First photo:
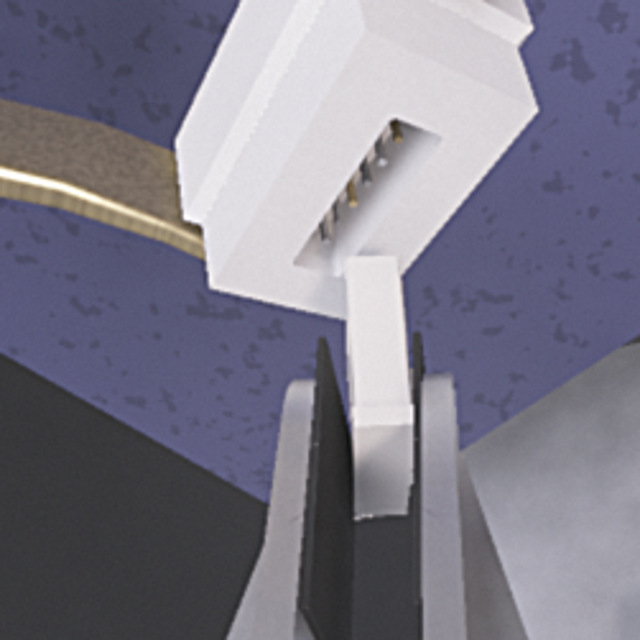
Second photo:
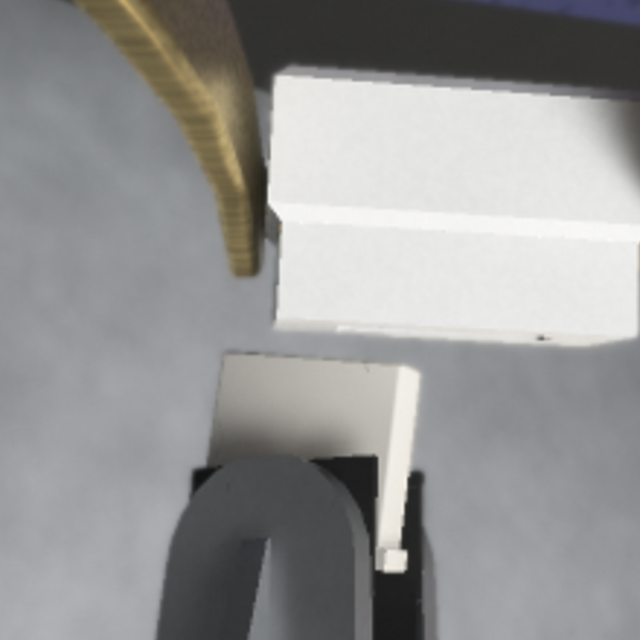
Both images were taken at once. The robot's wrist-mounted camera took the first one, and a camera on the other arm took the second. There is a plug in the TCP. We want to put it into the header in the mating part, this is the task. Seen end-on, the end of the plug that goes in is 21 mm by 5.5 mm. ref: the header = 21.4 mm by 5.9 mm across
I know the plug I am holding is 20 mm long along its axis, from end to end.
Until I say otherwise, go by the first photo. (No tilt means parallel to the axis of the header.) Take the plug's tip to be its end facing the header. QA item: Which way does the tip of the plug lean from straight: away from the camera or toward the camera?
The tip leans 2° toward the camera.
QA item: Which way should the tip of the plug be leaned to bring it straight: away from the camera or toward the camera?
The tip should be leaned 2° away from the camera.
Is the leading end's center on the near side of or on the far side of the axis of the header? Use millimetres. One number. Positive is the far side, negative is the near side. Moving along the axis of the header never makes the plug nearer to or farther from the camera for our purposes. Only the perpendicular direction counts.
13.8
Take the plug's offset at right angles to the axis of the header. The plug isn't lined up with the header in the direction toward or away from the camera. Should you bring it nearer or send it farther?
Nearer
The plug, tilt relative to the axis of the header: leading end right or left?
Right
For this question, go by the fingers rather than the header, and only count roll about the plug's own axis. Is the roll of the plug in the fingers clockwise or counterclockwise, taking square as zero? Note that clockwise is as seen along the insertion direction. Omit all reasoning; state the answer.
Clockwise
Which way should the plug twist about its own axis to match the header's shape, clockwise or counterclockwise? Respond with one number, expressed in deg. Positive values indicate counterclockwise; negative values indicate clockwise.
-29
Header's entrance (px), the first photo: (362, 205)
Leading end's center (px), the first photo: (370, 313)
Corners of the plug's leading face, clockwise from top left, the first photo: (345, 254), (399, 253), (391, 362), (347, 363)
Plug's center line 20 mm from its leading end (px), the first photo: (383, 473)
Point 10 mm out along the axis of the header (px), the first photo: (379, 283)
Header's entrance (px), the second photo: (443, 333)
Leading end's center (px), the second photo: (320, 360)
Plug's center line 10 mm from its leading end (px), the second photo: (307, 455)
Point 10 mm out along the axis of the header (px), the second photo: (439, 433)
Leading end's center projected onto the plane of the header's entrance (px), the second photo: (321, 331)
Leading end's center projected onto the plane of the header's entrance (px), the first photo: (366, 292)
